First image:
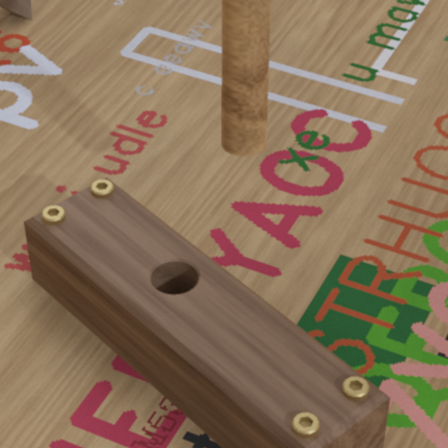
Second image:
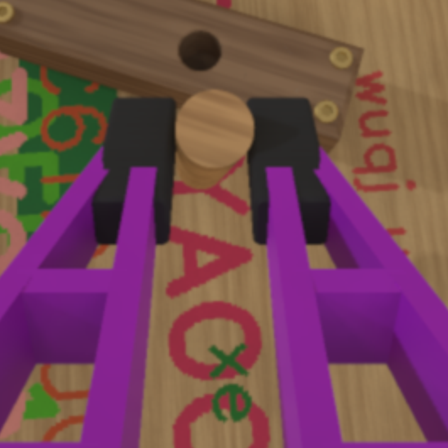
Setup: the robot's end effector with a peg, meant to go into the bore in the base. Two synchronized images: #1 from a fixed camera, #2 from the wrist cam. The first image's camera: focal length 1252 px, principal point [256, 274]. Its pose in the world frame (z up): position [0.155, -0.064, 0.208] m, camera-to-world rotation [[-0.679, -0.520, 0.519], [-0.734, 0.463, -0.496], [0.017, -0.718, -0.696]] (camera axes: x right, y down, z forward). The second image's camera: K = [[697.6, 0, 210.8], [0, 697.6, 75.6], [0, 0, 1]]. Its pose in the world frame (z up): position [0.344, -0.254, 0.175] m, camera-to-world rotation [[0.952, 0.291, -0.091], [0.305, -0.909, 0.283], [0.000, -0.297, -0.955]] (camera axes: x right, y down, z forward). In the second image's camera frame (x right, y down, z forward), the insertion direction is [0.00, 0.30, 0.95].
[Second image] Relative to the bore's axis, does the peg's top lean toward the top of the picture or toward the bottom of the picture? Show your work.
Tip at [200, 164]
50 mm back along its center line: [211, 137]
If it were straight, that would be at [196, 109]
The difference has a component of 28.2 px toward the bottom of the picture
At about 6.17 px/mm, that's 28.2 / 6.17 = 4.6 mm
Its top leans asin(4.6 / 50) = 5° that way, so its tip points toward the top of the picture
=> Down

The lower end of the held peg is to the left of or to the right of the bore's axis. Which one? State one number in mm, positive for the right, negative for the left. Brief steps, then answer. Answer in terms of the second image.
Tip at [200, 164], bore at [200, 50]
Gap along the axis ≈ 16.9 mm
Pushed straight in, it lands at [201, 176]
Its miss has a component of 1.9 px to the right
Scale that way ≈ 3.88 px/mm
Offset = 1.9 / 3.88 = 0.5 mm
=> 0.5

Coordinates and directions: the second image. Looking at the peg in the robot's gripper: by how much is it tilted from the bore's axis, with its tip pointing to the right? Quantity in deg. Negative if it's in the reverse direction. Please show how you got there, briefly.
Tip at [200, 164]
50 mm back along its center line: [211, 137]
If it were straight, that would be at [196, 109]
The difference has a component of 15.0 px to the right
At about 6.33 px/mm, that's 15.0 / 6.33 = 2.4 mm
Its top leans asin(2.4 / 50) = 3° that way, so its tip points to the left
=> -3

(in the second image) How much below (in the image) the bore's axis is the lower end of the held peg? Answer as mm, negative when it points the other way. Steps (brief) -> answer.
Tip at [200, 164], bore at [200, 50]
Gap along the axis ≈ 16.9 mm
Pushed straight in, it lands at [201, 176]
Its miss has a component of 126.3 px toward the bottom of the picture
Scale that way ≈ 3.77 px/mm
Offset = 126.3 / 3.77 = 33.5 mm
=> 33.5
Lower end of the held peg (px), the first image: [243, 144]
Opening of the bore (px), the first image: [174, 276]
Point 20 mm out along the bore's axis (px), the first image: [172, 213]
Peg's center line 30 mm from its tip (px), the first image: [245, 33]
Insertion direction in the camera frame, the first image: [-0.02, 0.72, 0.70]
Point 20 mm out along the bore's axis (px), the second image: [199, 22]
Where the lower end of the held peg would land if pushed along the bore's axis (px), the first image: [243, 196]
